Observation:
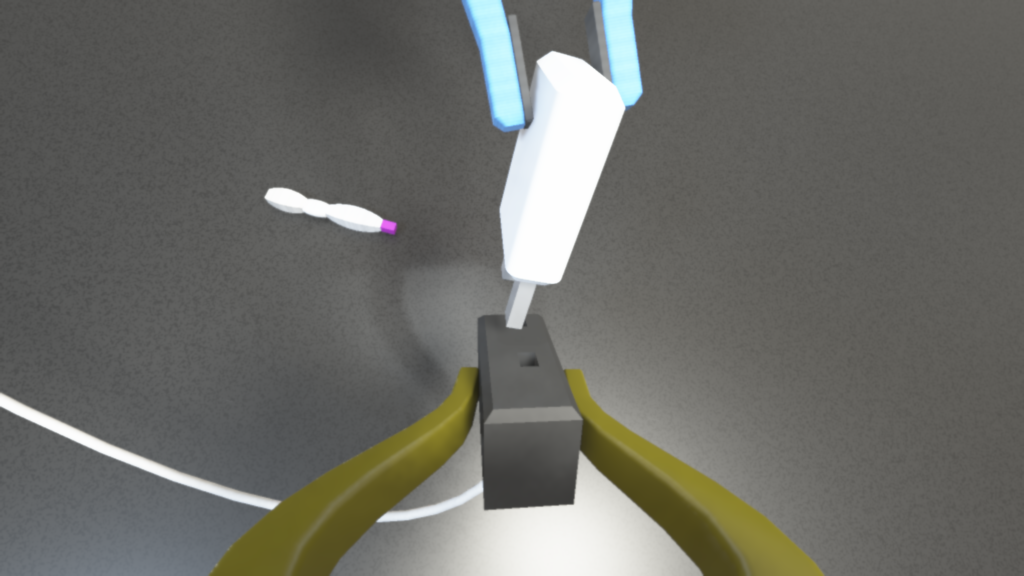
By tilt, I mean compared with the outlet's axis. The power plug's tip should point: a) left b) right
b

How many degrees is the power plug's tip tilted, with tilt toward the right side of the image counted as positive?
-13°

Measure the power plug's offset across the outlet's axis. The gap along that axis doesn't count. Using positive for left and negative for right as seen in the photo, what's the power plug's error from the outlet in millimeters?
+3.9 mm

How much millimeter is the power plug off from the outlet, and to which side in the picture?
3.9 mm to the left

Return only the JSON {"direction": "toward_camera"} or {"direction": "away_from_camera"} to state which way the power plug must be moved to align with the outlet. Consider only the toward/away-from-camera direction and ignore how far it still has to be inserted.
{"direction": "toward_camera"}

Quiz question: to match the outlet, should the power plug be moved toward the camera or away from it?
Toward it

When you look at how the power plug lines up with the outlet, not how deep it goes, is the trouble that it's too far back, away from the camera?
Yes

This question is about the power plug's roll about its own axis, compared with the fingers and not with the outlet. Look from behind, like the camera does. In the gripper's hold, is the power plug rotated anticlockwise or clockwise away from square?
It's rotated clockwise by 6 degrees.

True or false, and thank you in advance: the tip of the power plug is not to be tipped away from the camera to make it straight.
True

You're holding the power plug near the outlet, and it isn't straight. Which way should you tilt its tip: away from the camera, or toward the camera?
toward

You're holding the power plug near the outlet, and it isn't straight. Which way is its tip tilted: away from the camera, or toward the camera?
away
